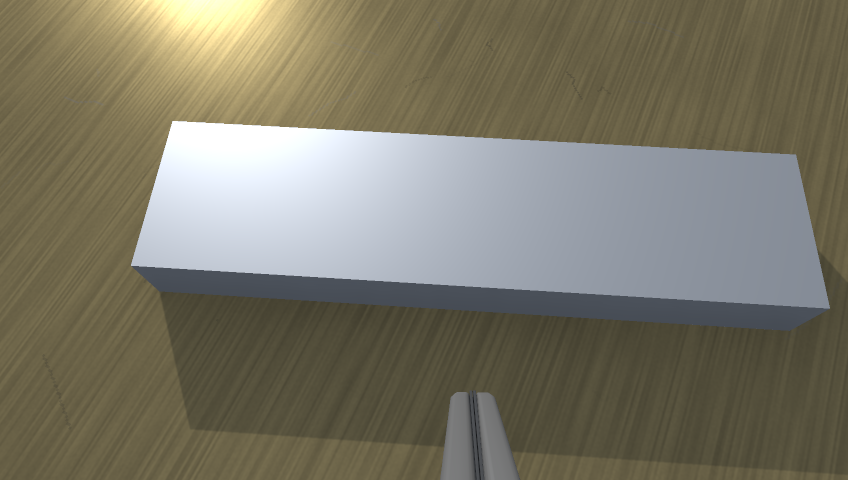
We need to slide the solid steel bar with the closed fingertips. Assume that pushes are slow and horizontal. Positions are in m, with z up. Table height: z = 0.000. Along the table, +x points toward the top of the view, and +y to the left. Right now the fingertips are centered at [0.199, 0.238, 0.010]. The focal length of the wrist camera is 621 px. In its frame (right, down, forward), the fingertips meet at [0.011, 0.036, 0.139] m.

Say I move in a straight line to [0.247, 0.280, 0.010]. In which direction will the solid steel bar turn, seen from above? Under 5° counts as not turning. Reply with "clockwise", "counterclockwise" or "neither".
clockwise

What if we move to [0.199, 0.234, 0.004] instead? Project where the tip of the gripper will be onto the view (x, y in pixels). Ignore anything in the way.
[487, 405]

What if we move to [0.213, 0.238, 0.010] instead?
[470, 340]
